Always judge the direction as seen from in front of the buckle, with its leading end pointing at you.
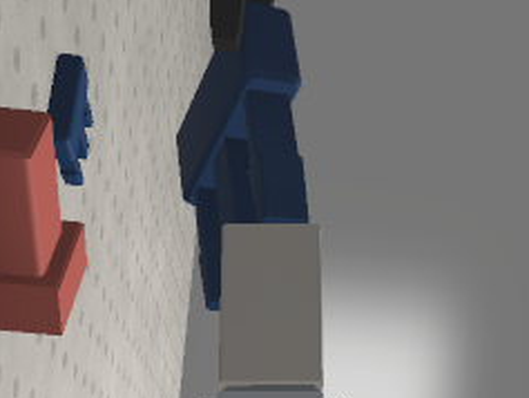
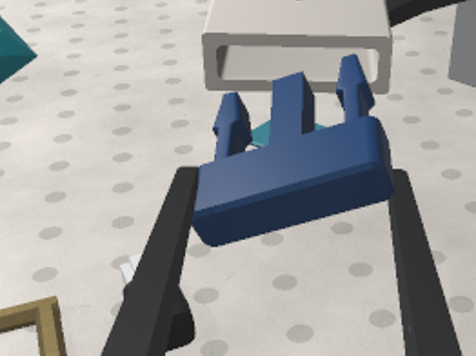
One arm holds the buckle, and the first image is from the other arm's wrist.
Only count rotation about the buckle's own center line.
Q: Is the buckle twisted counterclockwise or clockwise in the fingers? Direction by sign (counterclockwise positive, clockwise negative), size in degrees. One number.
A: -22

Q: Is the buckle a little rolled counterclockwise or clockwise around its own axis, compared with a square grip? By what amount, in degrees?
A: clockwise, 22°
